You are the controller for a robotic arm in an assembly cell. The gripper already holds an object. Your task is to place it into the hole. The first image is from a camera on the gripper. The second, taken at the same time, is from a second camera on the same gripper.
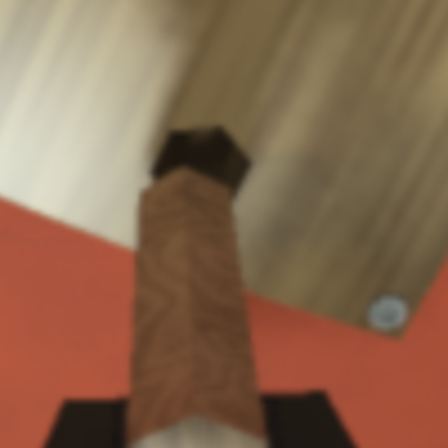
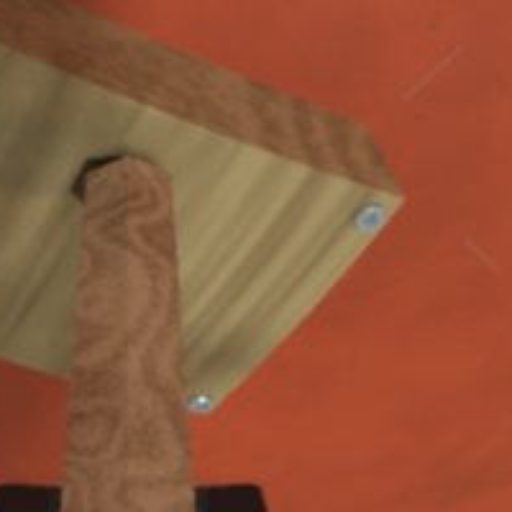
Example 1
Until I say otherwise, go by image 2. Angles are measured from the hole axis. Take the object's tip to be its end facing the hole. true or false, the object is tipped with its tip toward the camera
true
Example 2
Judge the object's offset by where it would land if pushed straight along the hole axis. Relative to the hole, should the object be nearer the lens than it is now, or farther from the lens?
Farther
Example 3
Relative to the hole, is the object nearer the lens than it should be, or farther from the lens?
Nearer
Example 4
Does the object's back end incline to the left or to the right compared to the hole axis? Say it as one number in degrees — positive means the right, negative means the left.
0
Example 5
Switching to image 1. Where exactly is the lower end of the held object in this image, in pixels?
[185, 213]
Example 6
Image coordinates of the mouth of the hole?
[200, 169]
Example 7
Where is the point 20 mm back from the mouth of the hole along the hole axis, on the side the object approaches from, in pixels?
[205, 226]
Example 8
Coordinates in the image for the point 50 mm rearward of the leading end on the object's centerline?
[193, 386]
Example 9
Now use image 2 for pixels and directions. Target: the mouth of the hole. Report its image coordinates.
[114, 187]
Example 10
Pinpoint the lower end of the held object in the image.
[128, 191]
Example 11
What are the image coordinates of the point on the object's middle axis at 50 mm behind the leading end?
[128, 458]
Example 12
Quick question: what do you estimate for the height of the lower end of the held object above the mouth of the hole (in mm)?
7 mm
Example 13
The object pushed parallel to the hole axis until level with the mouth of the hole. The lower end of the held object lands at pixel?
[129, 168]
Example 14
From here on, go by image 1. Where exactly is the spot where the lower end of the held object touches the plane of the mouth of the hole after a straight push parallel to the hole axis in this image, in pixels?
[184, 195]
